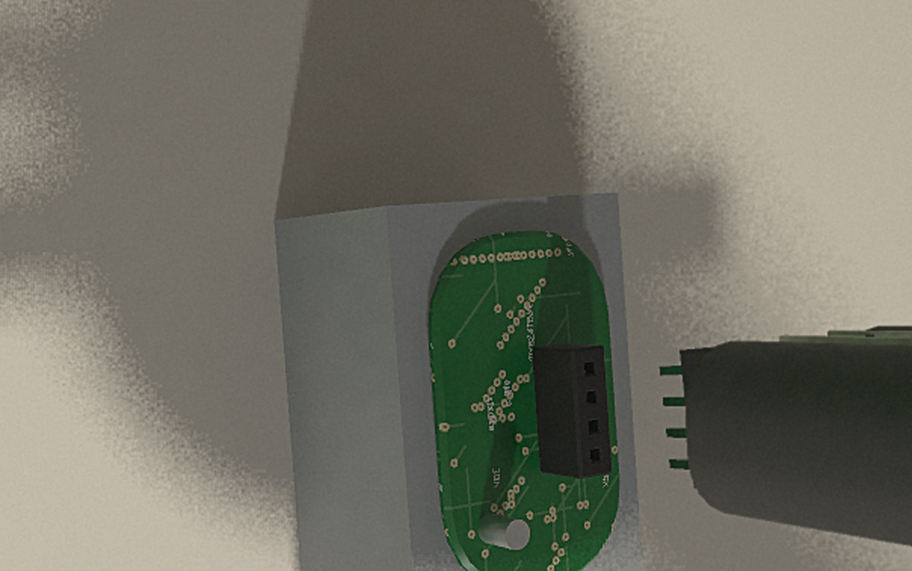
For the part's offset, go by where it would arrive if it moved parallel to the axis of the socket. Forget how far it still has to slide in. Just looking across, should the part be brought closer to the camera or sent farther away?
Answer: closer

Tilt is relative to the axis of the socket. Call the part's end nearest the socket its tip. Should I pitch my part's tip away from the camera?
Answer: No.

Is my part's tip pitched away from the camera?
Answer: Yes.

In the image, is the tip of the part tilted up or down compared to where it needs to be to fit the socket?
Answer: down

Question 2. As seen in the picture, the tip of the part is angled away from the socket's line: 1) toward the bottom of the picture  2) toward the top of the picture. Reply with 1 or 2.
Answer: 1
